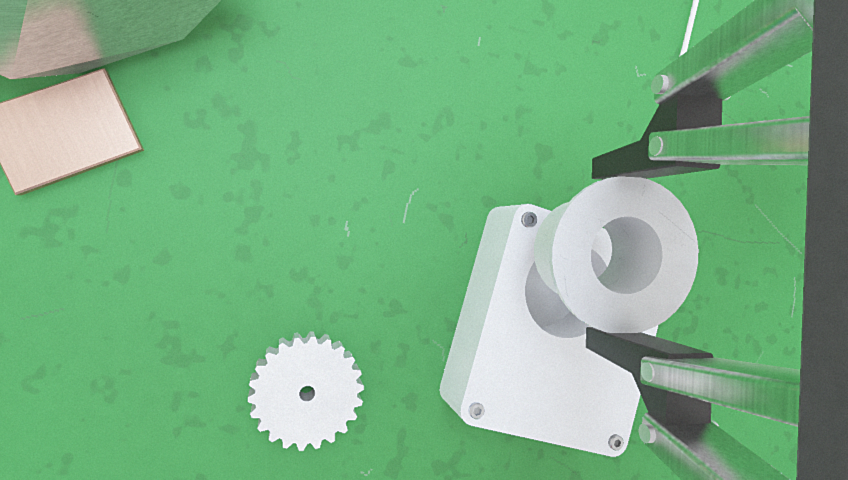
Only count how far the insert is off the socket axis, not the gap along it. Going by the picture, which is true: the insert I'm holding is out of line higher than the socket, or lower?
higher
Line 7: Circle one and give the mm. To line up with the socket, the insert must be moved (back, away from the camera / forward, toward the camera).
Back, away from the camera, 4.5 mm
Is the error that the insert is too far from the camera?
No
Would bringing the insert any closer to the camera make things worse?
Yes
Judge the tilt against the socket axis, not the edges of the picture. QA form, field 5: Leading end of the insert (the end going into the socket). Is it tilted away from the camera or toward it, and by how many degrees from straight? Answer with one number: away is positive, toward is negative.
4°
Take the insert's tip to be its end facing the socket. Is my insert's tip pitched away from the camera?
Yes.
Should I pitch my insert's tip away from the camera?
No.
